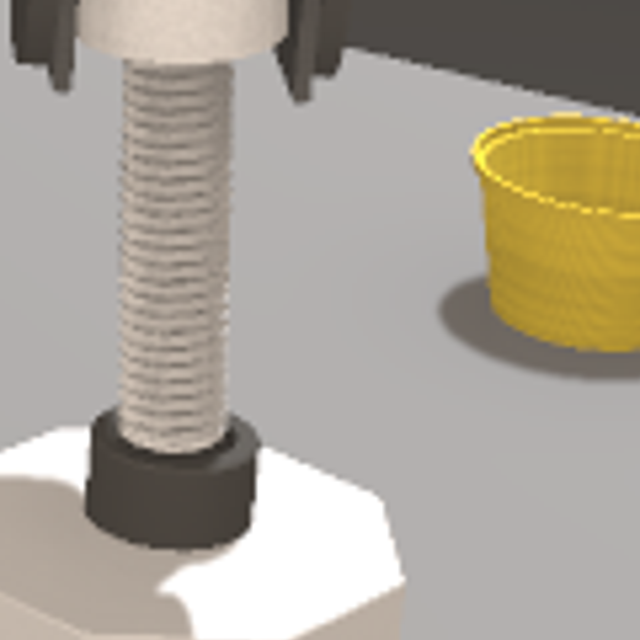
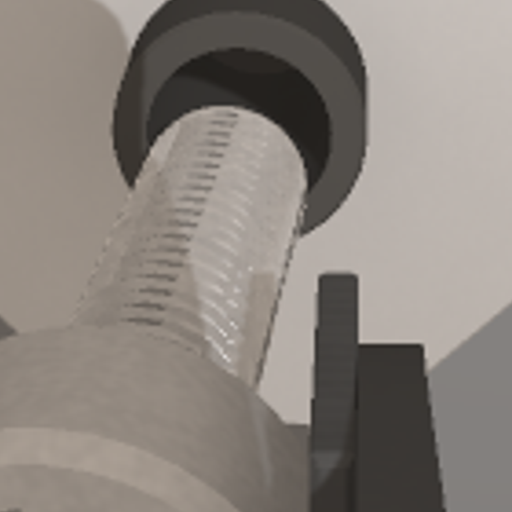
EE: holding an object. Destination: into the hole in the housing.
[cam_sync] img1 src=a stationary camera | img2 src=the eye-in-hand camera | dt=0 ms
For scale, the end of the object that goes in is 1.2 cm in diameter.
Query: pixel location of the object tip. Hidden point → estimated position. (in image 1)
(172, 430)
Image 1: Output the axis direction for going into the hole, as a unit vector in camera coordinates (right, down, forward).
[-0.09, 0.92, 0.37]
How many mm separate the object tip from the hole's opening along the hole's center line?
2 mm
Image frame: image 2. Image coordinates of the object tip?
(227, 179)
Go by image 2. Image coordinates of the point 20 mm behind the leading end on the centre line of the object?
(184, 300)
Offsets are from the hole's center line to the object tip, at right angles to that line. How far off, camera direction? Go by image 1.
3 mm too close to the camera.
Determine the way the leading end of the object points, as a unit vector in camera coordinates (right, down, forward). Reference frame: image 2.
[0.07, -0.26, 0.96]
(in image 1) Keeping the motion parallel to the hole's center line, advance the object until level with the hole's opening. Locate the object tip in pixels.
(171, 443)
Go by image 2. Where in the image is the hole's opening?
(238, 135)
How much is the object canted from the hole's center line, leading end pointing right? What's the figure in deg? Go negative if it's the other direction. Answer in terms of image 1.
4
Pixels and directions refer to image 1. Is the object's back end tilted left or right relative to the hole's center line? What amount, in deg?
Left, 4 deg
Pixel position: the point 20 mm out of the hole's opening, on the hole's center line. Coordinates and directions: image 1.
(191, 263)
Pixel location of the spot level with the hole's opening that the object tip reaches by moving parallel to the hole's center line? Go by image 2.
(228, 170)
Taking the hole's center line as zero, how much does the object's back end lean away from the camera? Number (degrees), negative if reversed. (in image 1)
-1
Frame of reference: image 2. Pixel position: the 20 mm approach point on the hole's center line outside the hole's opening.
(220, 250)
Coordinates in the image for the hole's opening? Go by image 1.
(176, 433)
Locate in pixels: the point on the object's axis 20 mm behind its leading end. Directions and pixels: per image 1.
(175, 260)
